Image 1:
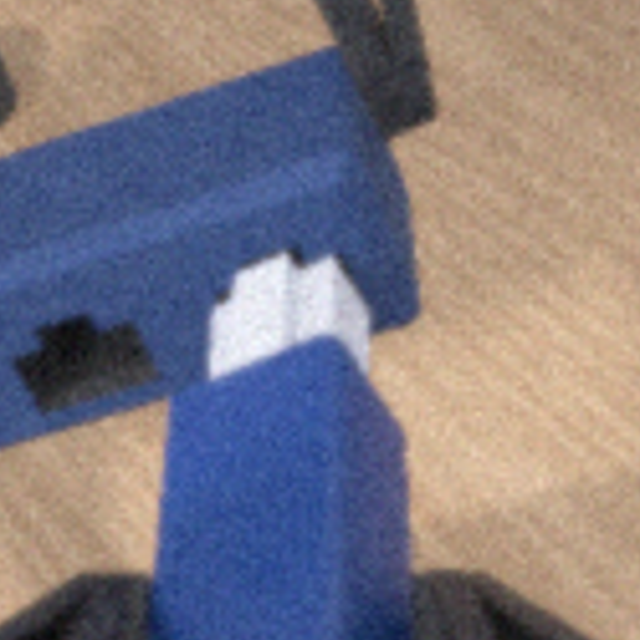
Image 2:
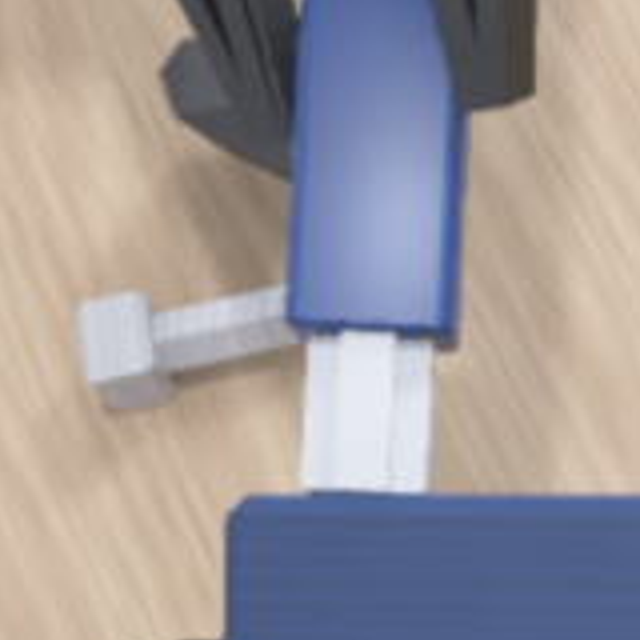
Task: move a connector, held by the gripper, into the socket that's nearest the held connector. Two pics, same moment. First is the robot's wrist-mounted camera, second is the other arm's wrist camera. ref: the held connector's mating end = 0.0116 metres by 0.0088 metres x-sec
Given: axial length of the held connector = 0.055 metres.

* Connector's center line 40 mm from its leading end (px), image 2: (387, 87)
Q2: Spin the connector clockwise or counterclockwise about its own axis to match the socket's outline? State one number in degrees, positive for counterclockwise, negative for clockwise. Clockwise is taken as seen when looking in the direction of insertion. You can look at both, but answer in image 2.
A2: -8
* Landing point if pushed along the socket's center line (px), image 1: (290, 305)
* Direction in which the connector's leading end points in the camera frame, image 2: [-0.04, 1.00, -0.05]
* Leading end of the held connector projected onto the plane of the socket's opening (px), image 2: (366, 499)
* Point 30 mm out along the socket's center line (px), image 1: (295, 531)
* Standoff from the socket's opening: 0.4 mm
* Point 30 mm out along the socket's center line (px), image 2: (370, 190)
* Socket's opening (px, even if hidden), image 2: (365, 499)
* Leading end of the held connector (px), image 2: (366, 495)
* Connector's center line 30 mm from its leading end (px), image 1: (285, 544)
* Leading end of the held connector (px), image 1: (290, 308)
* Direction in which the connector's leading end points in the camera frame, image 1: [0.01, -0.65, 0.76]
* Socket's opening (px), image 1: (291, 305)
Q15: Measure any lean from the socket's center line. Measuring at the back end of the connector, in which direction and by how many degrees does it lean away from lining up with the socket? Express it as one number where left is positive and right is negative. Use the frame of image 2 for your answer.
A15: -2°
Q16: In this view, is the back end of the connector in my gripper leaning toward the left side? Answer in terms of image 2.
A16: No
